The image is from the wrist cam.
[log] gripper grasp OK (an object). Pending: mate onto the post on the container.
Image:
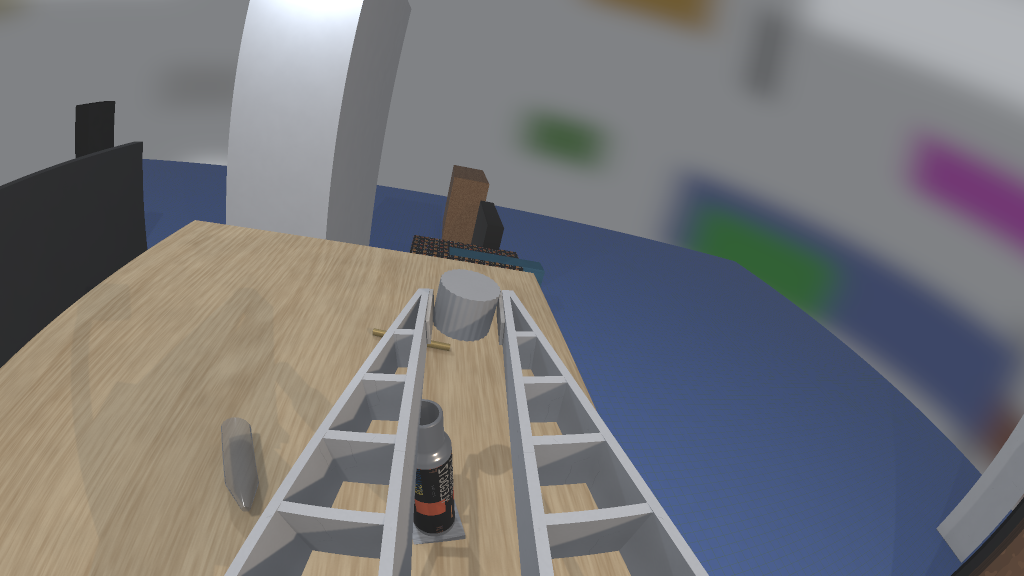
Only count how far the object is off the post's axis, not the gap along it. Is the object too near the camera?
No

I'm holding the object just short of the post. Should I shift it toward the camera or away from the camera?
I should shift it toward the camera.

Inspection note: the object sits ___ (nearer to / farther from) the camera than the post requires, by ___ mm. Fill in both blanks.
Farther from, 7 mm

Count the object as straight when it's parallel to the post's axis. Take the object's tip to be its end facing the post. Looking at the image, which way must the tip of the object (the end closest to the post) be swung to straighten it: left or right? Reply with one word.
right

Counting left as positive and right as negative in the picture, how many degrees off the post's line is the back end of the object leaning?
-12°

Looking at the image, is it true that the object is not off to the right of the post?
No

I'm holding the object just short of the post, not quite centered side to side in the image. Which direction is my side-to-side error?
Rightward.
